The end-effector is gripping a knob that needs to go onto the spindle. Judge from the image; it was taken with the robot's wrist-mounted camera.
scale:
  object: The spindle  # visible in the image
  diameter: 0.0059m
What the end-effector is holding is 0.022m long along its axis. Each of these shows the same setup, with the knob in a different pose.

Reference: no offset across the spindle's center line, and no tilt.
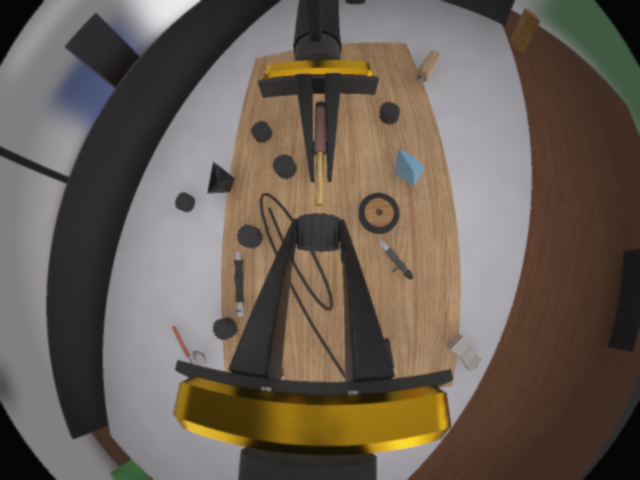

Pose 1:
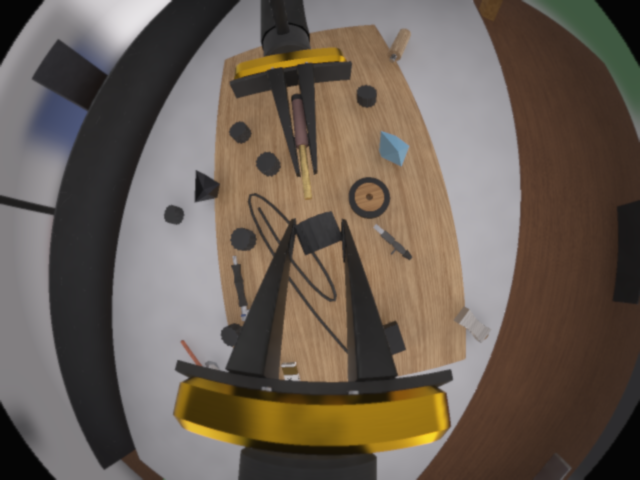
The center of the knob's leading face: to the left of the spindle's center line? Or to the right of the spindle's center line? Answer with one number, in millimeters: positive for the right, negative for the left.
1.5
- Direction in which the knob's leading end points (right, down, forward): [-0.38, -0.92, 0.07]

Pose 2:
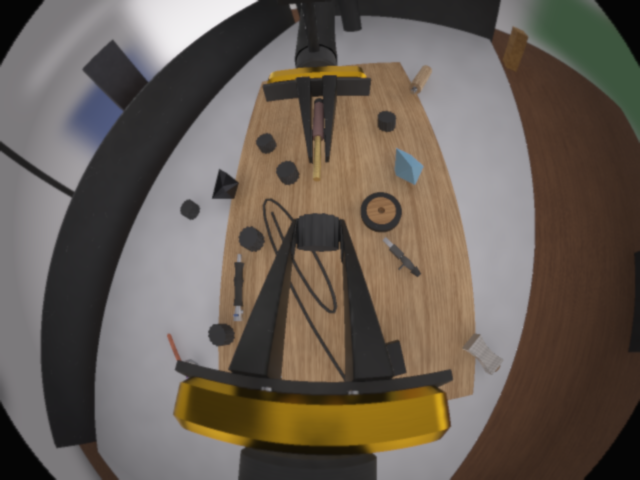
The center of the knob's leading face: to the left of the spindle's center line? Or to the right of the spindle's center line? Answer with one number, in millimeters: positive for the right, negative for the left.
2.2
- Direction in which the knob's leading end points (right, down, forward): [0.02, -0.98, 0.21]

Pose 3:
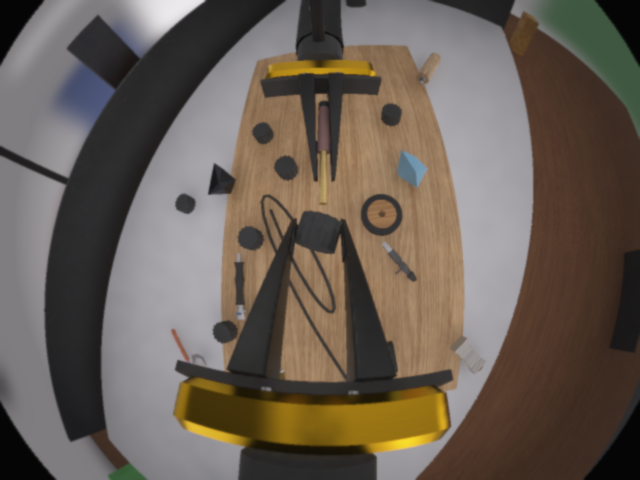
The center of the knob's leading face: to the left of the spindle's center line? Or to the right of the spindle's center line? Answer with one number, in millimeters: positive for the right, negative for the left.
0.0
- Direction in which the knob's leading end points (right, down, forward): [0.29, -0.93, 0.22]

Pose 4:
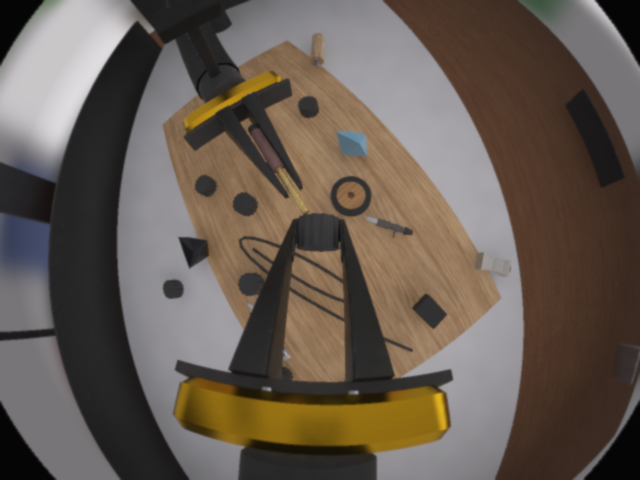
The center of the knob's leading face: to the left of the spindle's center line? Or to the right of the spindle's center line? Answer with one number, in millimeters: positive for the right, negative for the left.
5.7
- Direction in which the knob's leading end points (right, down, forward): [0.02, -0.98, 0.21]

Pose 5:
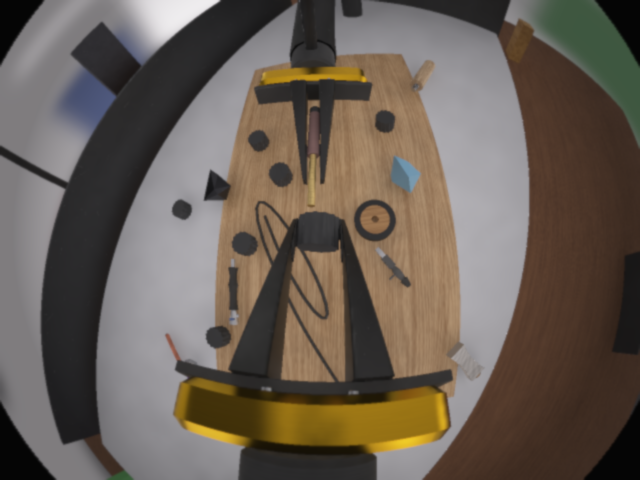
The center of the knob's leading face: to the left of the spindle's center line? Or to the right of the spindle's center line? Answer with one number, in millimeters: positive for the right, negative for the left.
6.5
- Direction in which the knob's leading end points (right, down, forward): [0.07, -0.96, 0.27]

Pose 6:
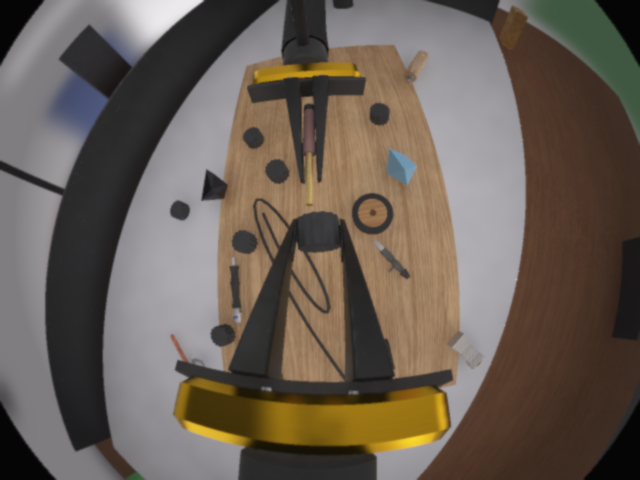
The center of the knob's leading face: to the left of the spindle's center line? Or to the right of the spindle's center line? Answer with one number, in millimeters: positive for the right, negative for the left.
6.0
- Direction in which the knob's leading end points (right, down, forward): [-0.07, -0.96, 0.28]

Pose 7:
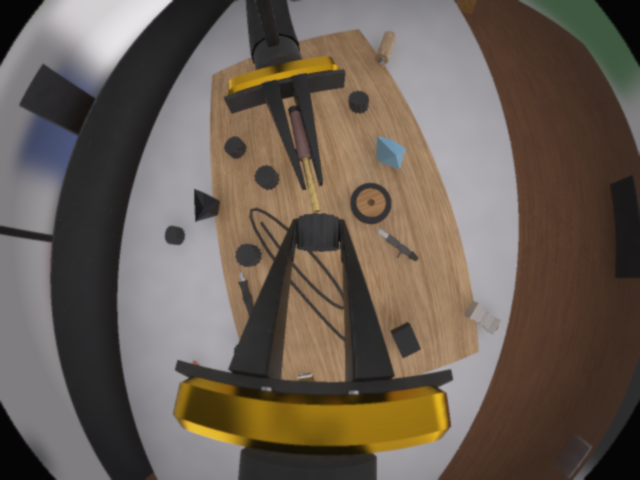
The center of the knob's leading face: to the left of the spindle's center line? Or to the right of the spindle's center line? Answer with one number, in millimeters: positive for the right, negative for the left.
0.0
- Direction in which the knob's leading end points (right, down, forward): [0.02, -0.98, 0.21]
